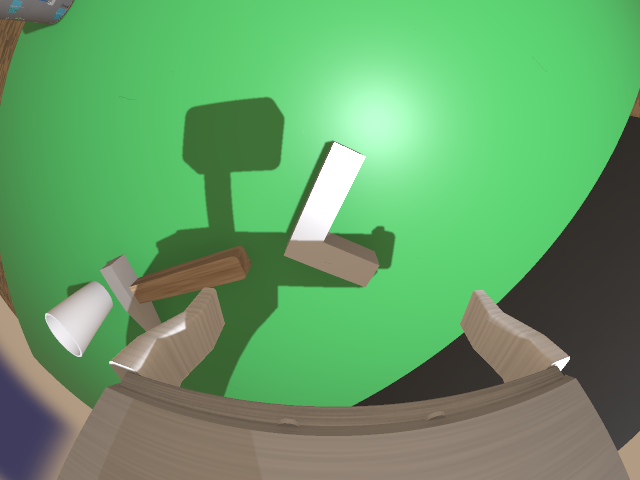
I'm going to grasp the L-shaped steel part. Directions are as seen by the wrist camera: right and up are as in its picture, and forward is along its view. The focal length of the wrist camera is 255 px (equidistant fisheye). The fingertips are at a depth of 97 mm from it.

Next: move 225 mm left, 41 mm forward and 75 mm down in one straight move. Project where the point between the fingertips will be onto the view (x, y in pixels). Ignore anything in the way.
(80, 356)

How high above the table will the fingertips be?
117 mm

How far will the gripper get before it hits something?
All the way

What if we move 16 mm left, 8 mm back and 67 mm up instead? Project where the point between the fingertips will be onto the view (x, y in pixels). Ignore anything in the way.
(308, 136)

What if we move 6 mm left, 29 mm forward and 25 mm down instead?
(330, 344)

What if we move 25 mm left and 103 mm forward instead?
(302, 276)

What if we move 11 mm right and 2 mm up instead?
(376, 307)
